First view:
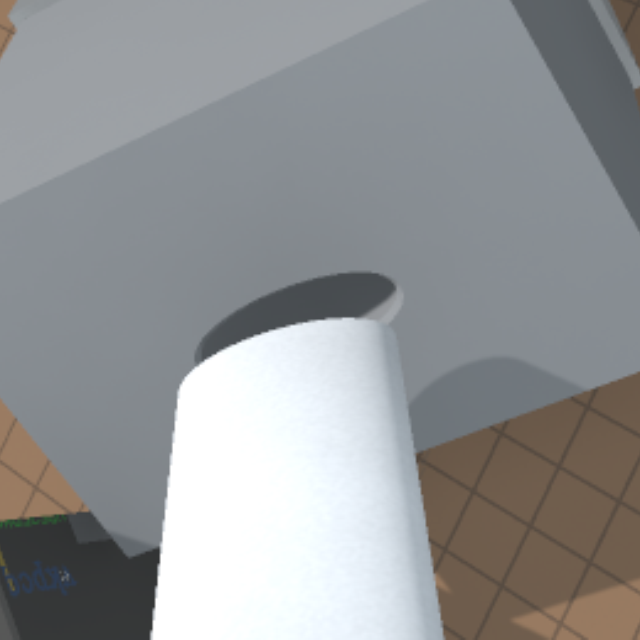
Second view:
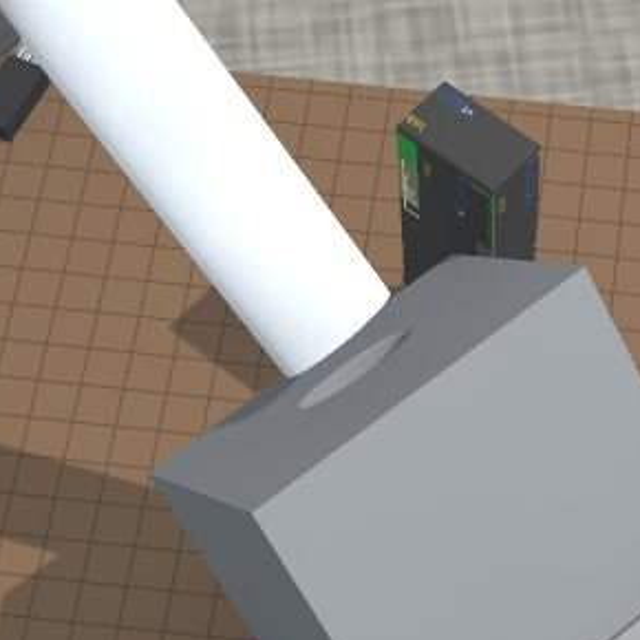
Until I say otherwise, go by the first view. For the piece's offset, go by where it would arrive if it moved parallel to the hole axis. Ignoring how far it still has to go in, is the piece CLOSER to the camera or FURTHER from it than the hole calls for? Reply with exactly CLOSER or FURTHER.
CLOSER
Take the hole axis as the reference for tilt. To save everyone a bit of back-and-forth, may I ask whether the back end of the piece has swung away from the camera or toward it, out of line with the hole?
Toward
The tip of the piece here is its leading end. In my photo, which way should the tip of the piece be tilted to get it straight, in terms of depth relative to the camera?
Toward the camera
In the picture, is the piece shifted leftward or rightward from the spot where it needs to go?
It's shifted leftward.
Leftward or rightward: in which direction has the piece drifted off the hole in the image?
Leftward
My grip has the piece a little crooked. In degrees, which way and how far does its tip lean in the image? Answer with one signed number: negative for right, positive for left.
5°
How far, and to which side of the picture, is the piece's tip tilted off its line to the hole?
5° to the left
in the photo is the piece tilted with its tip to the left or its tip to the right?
left
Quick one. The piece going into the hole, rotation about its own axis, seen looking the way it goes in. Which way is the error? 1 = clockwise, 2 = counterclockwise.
1
